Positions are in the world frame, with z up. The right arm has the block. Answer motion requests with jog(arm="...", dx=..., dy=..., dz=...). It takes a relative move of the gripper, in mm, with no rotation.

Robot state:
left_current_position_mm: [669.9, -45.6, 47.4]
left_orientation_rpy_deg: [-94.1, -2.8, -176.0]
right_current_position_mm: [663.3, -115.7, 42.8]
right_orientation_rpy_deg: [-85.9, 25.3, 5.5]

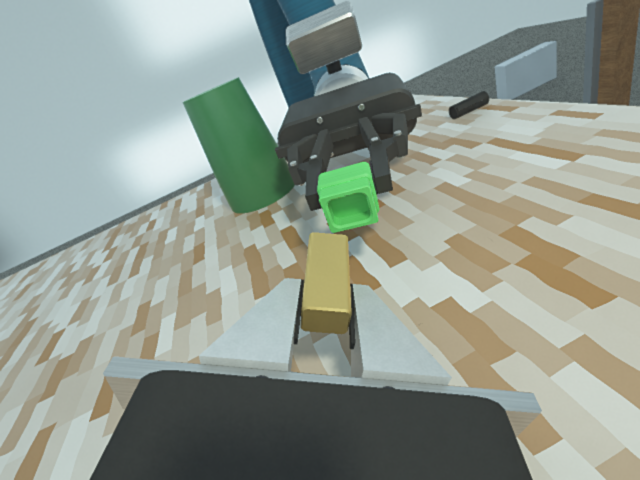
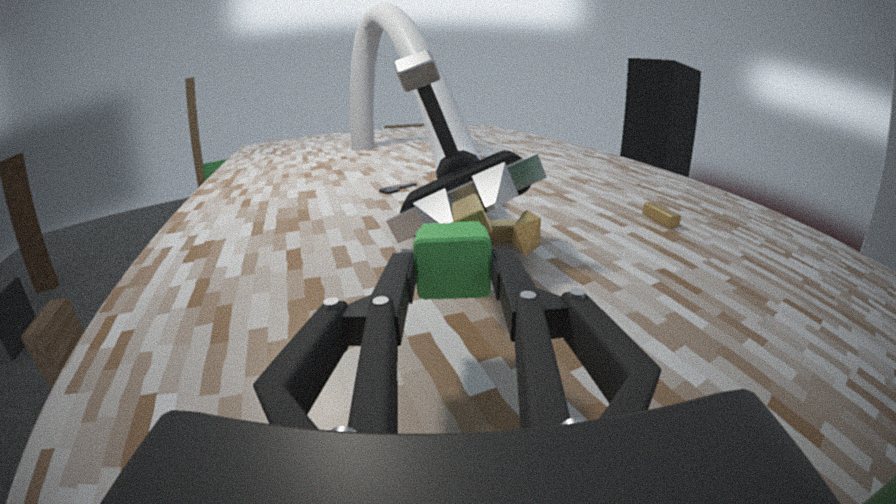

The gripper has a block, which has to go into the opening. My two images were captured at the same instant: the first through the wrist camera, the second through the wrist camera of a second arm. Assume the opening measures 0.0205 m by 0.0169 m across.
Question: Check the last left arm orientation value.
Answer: [-94.1, -2.8, -176.0]
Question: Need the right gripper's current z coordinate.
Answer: 42.8 mm
